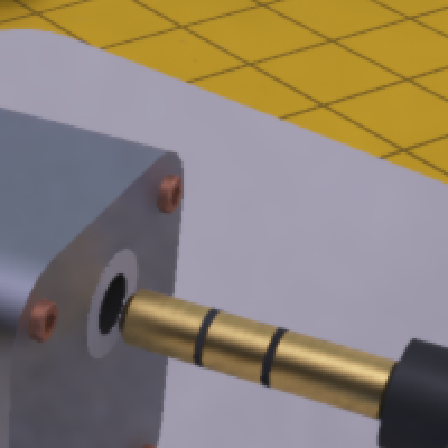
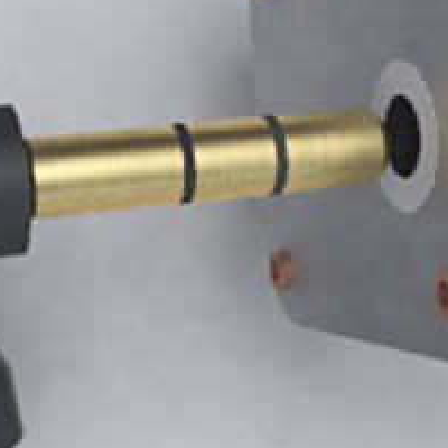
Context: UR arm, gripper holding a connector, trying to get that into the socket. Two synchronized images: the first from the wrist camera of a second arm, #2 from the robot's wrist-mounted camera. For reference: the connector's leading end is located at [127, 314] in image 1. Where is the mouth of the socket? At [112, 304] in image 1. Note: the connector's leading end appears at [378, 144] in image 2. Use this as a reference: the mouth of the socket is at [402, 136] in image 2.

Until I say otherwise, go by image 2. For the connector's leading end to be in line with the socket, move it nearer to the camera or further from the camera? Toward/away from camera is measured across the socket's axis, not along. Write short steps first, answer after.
Image 2: tip at [378, 144], socket at [402, 136]
Image 1: tip at [127, 314], socket at [112, 304]
Let g be the gap along the axis, d the offset away from image 2's camera, and s the offset downward in image 2
s ≈ 0.5 mm
In image 2 it looks 2.0 mm out along the axis: 0.9 g + 0.43 d = 2.0
In image 1 it looks 0.6 mm across the axis (down is positive): 0.83 d - 0.55 s = 0.6
Solving: g = 1.7 mm, d = 1.1 mm
Final answer: nearer

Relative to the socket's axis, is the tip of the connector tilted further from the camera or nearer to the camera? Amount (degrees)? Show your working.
Tip at [378, 144]
30 mm back along its center line: [16, 179]
If it were straight, that would be at [16, 169]
The difference has a component of 0.5 px further from the camera
At about 2.14 px/mm, that's 0.5 / 2.14 = 0.2 mm
Its tail end leans asin(0.2 / 30) = 0° that way
Final answer: 0 degrees

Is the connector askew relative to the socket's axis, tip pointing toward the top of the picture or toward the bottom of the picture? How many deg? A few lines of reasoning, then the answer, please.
Tip at [378, 144]
30 mm back along its center line: [16, 179]
If it were straight, that would be at [16, 169]
The difference has a component of 9.7 px toward the bottom of the picture
At about 12.99 px/mm, that's 9.7 / 12.99 = 0.7 mm
Its tail end leans asin(0.7 / 30) = 1° that way, so its tip points toward the top of the picture
Final answer: 1 degree up

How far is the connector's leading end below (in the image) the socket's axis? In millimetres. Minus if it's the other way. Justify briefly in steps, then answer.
Tip at [378, 144], socket at [402, 136]
Gap along the axis ≈ 1.6 mm
Pushed straight in, it lands at [397, 143]
Its miss has a component of 6.7 px toward the bottom of the picture
Scale that way ≈ 12.26 px/mm
Offset = 6.7 / 12.26 = 0.5 mm
Final answer: 0.5

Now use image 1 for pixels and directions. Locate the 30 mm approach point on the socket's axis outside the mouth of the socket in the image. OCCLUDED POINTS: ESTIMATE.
[379, 384]

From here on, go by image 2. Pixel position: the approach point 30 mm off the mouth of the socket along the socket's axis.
[39, 161]

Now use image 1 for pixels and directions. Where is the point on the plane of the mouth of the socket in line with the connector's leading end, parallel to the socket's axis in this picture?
[113, 310]
